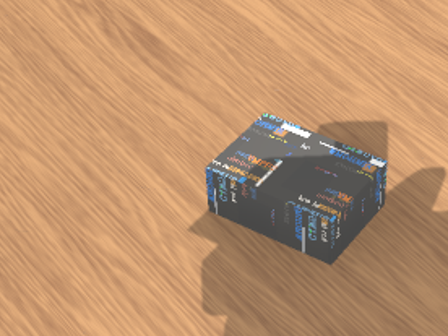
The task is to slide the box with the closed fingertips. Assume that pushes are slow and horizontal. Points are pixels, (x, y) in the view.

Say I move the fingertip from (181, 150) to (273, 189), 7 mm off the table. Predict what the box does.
It slides along with almost no turn.
